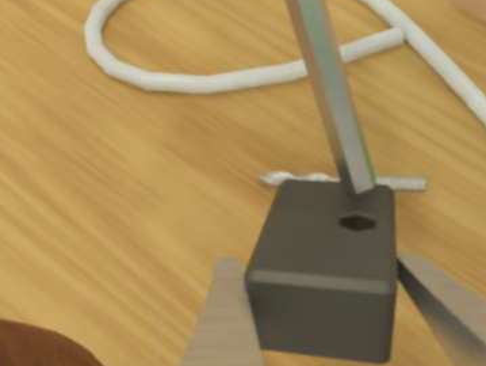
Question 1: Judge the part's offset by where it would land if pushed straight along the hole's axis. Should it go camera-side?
Yes.
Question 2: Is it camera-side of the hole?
No.
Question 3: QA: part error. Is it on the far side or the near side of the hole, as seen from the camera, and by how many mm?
Far side, 11 mm
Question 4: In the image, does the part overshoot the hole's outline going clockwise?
Yes.
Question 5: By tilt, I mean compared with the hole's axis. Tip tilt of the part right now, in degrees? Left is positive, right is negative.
-18.0°
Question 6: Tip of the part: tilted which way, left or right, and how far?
18.0° to the right
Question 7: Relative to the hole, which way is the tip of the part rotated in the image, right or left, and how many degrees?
Right, 18.0 degrees
